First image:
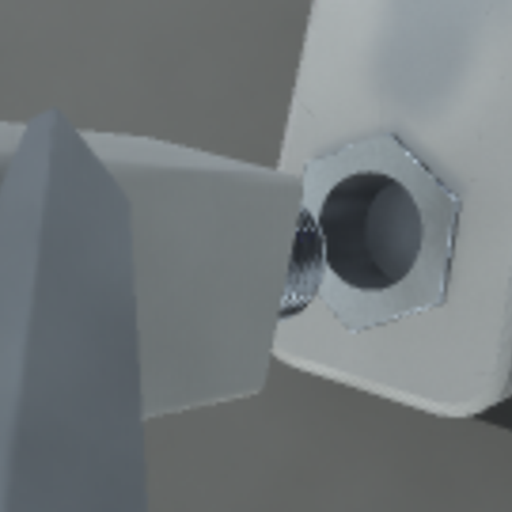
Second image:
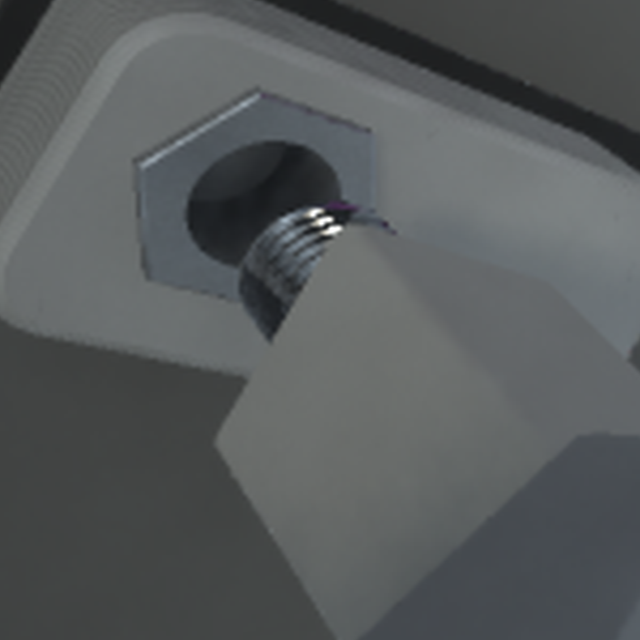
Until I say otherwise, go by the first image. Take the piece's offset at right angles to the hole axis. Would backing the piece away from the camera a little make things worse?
Yes
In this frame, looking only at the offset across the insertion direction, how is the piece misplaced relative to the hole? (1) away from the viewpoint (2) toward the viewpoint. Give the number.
1
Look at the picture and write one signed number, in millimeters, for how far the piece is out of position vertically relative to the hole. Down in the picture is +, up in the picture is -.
+3.4 mm
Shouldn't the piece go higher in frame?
Yes
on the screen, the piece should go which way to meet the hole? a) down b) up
b
